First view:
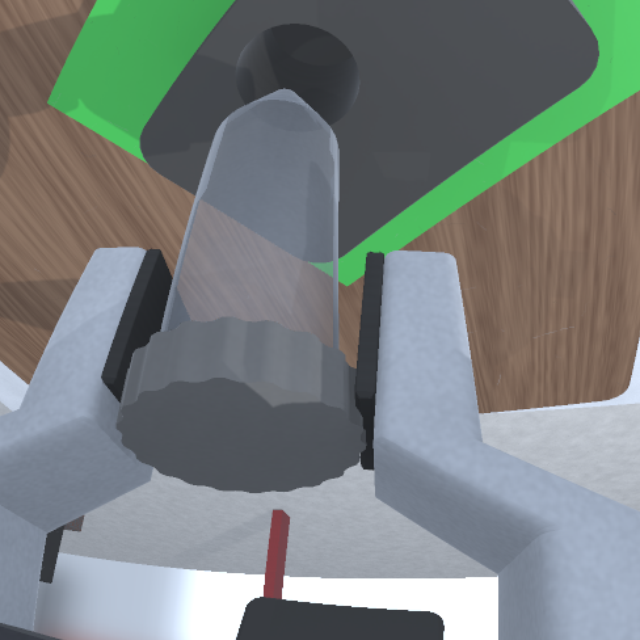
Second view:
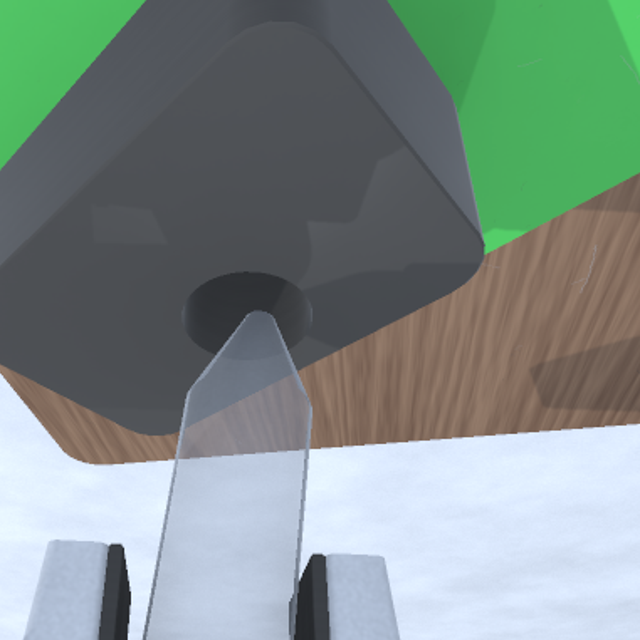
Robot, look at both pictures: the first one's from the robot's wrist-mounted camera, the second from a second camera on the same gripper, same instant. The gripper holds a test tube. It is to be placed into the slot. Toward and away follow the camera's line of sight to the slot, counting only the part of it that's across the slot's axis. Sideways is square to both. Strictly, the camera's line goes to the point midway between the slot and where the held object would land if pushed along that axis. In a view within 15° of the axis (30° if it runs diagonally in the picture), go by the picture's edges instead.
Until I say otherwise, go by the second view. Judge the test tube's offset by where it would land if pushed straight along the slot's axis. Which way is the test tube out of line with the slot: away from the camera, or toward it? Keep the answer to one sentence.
It is out of line toward the camera.
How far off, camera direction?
3 mm too close to the camera.
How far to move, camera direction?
3 mm away from the camera.
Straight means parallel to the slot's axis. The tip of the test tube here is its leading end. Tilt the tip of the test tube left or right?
Left
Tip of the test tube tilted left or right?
Right
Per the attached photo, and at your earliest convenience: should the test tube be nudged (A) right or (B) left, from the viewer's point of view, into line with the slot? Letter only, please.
B
